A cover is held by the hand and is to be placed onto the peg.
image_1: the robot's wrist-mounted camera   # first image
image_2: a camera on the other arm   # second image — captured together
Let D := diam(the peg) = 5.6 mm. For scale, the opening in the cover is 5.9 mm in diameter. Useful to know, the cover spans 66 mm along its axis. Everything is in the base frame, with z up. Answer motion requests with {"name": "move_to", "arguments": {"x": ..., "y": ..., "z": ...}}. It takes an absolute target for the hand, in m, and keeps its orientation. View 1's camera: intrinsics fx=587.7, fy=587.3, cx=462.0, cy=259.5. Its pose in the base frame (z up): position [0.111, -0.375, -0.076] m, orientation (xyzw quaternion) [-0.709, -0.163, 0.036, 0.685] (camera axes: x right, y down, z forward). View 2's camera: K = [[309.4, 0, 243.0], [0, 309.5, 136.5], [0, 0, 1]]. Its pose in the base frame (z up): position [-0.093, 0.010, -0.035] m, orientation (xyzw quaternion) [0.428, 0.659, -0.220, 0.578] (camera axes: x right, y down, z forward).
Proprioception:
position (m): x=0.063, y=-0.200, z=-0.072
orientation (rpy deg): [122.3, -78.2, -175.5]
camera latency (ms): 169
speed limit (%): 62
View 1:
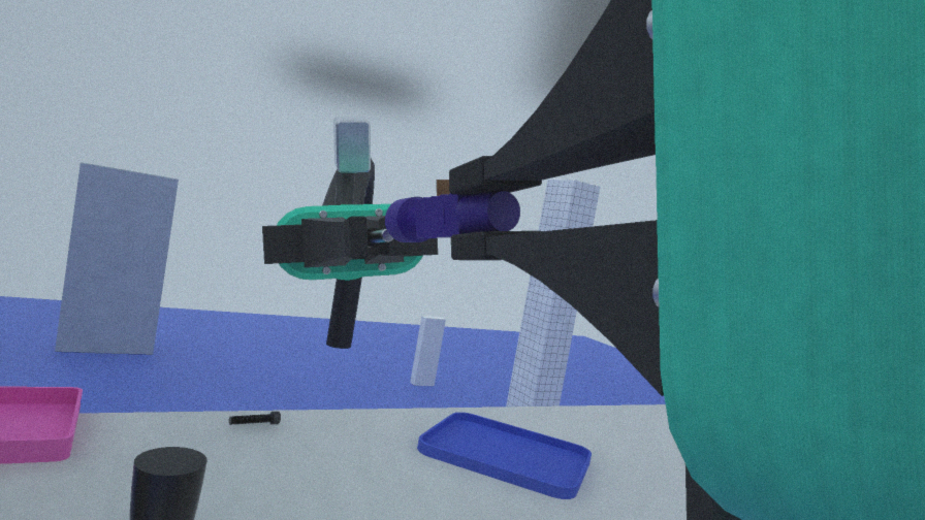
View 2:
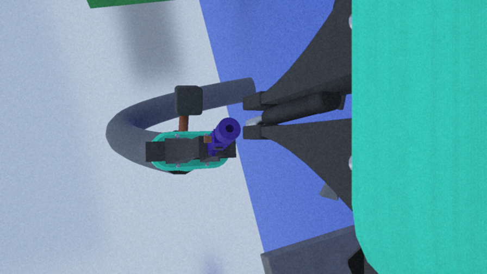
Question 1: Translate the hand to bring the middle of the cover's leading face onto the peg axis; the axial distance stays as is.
{"name": "move_to", "arguments": {"x": 0.064, "y": -0.200, "z": -0.077}}

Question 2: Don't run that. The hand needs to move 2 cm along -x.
{"name": "move_to", "arguments": {"x": 0.043, "y": -0.200, "z": -0.072}}
